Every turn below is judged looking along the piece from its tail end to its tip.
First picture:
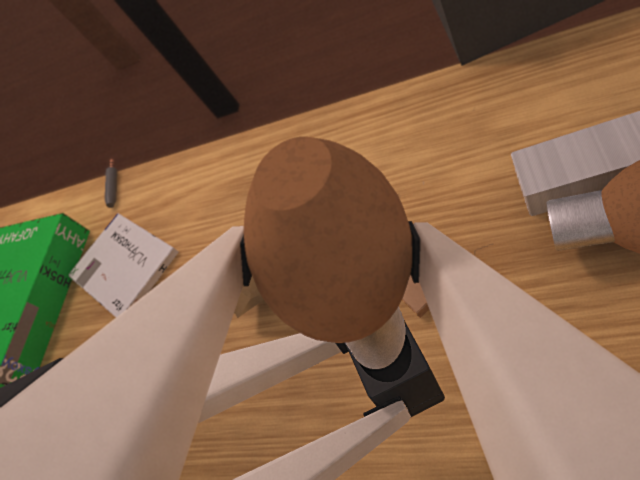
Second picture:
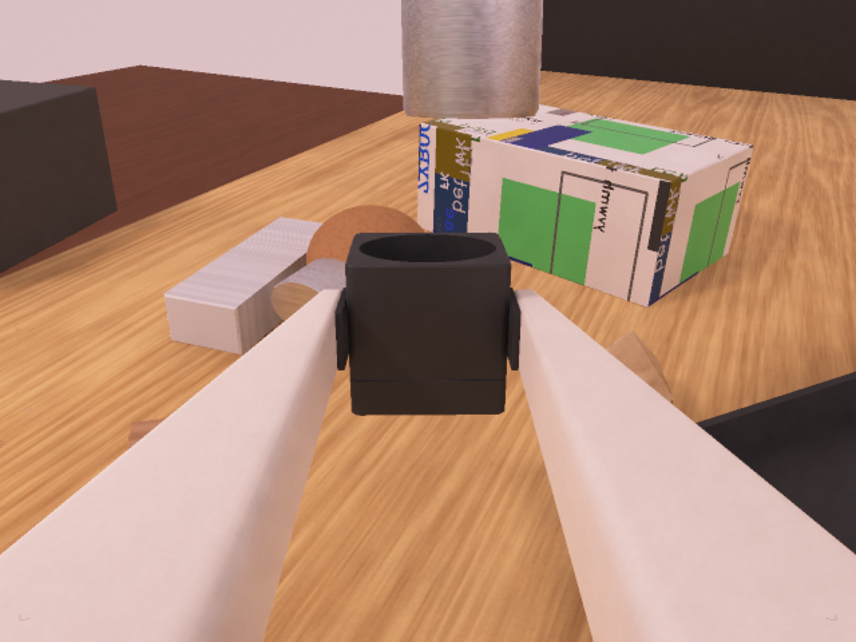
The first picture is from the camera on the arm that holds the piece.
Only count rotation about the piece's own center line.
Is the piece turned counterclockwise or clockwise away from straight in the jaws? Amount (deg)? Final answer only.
0°
